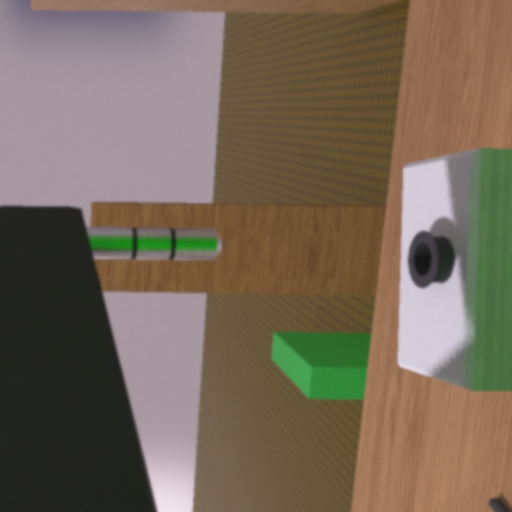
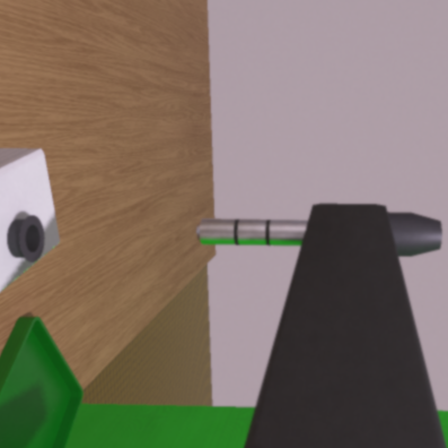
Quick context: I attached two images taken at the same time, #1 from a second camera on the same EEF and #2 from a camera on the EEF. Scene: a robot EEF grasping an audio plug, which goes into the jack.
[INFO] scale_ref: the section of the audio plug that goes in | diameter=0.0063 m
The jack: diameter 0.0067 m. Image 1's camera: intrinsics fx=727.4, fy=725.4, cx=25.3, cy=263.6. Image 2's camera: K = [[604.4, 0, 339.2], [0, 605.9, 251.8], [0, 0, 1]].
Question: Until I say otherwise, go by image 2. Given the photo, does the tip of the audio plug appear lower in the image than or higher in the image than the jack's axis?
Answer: Higher
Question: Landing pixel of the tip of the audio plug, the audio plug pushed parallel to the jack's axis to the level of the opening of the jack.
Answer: (36, 229)
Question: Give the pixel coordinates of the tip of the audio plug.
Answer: (198, 231)
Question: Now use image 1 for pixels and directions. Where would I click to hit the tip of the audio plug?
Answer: (218, 244)
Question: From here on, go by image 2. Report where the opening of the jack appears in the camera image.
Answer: (32, 238)
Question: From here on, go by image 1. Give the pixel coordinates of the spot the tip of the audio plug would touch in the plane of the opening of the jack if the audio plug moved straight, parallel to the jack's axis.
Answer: (418, 247)
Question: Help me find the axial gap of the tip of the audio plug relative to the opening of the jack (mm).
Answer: 40 mm
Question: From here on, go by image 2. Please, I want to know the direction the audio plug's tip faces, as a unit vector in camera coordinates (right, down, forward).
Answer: [-1.00, -0.02, 0.01]
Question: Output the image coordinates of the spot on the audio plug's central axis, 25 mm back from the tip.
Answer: (302, 233)
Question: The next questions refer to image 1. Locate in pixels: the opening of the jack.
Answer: (422, 259)
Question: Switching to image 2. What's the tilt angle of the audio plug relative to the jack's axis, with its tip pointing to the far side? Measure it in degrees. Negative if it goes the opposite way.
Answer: 0
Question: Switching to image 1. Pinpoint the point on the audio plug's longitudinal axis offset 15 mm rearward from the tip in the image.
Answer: (143, 243)
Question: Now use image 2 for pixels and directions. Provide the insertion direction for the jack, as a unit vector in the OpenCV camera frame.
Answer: [-1.00, -0.02, 0.01]
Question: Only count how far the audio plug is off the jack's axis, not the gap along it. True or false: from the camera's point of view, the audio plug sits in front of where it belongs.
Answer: False
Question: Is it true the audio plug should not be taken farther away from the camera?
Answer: Yes
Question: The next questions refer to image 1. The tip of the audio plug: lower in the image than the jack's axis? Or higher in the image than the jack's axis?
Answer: Higher
